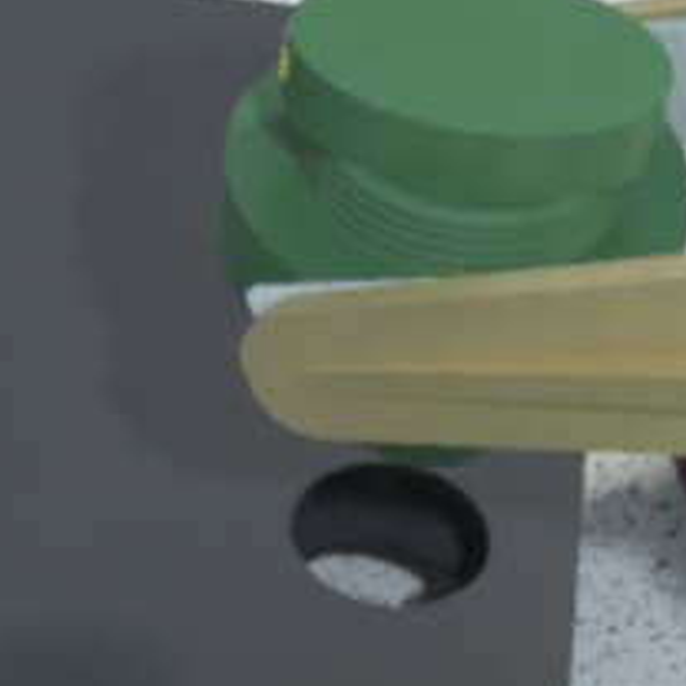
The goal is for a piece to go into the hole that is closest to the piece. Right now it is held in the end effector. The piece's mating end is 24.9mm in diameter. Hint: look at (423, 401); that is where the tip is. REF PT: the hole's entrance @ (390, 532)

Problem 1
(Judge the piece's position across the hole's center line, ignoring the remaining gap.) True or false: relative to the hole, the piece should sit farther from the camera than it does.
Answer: True
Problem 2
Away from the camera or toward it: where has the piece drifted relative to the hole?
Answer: Toward it
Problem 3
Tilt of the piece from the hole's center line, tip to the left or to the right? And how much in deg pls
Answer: 0 degrees
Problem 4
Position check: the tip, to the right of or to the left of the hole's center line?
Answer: Right
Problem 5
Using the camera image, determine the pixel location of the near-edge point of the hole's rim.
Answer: (378, 603)
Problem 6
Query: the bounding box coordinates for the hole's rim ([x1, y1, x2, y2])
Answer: [289, 462, 490, 605]
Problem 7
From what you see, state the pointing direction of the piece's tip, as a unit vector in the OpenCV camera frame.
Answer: [-0.10, 0.77, 0.62]
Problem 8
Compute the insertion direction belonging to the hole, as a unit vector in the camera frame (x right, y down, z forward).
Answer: [-0.11, 0.78, 0.62]
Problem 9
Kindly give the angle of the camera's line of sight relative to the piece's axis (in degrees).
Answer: 47 degrees
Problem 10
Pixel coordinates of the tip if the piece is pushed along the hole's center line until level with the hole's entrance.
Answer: (399, 545)
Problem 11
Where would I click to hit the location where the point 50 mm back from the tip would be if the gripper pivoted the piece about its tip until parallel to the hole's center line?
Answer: (475, 99)
